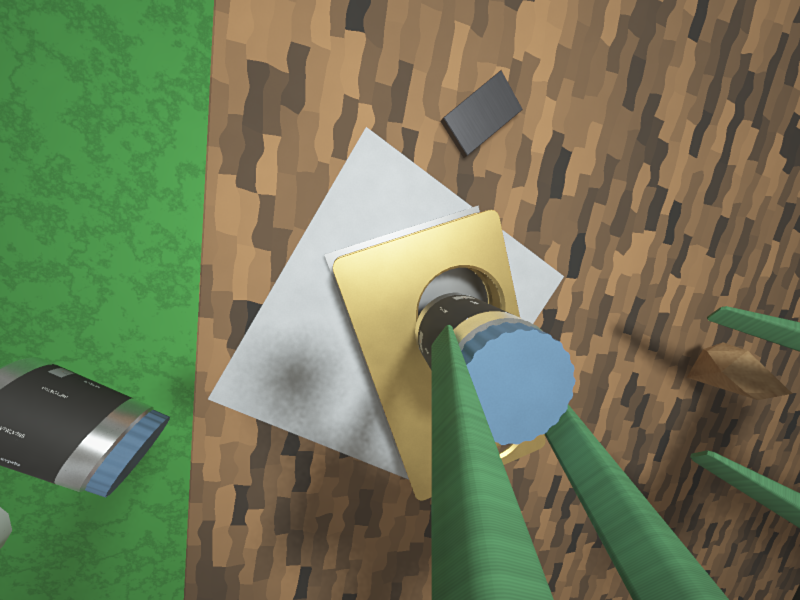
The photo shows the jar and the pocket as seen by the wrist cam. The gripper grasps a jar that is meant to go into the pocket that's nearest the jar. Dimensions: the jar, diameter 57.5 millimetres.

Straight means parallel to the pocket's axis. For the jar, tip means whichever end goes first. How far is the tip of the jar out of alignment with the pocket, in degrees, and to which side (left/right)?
3.2 degrees, right
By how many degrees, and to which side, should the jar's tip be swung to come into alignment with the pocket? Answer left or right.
3.2 degrees, left
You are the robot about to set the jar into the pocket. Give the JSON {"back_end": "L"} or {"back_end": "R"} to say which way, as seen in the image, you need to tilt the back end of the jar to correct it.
{"back_end": "R"}
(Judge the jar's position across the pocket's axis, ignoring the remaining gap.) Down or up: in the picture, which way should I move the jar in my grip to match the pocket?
up
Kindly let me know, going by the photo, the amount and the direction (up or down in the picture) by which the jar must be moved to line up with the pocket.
Up, 12.7 mm
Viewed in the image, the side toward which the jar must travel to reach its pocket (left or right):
Right
